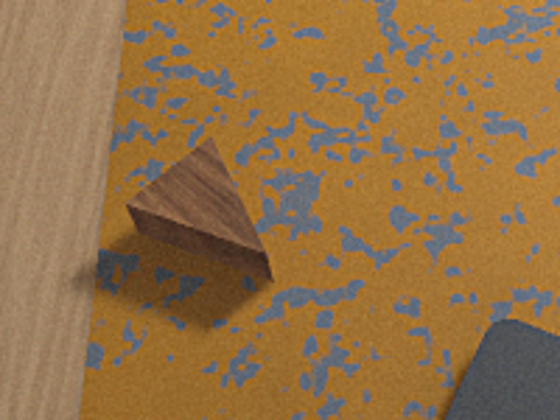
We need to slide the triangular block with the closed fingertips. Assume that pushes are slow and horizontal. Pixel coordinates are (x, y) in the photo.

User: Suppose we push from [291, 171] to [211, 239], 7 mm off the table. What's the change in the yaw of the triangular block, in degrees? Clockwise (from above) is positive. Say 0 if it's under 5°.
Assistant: 31
